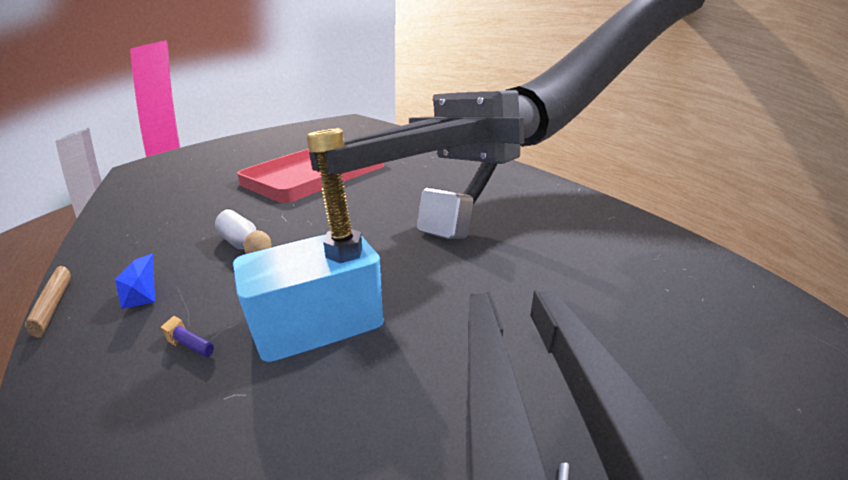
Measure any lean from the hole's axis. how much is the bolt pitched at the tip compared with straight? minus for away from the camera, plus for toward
+6°

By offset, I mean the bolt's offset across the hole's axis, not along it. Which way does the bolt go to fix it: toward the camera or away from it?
Away from the camera, 2.3 mm.

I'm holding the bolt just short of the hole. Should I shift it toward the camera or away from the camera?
I should shift it away from the camera.

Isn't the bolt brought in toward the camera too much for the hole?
Yes

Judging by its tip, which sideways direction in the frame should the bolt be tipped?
Left

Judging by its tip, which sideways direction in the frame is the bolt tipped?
Right

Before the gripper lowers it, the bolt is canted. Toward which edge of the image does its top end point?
Left
